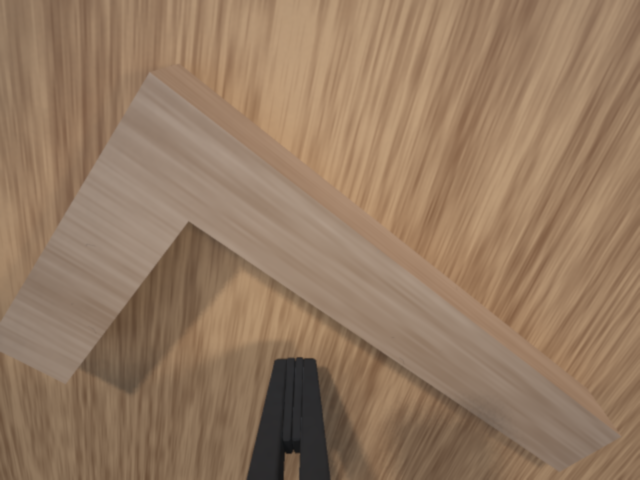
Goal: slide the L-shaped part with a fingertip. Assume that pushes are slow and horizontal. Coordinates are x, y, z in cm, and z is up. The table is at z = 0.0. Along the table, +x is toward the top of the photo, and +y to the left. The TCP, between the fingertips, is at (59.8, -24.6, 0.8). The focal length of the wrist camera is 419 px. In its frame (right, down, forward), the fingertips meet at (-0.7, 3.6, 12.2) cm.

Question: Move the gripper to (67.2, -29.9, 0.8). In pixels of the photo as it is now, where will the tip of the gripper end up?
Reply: (539, 104)

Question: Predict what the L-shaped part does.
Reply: It slides, and turns counterclockwise by about 35° (seen from above).
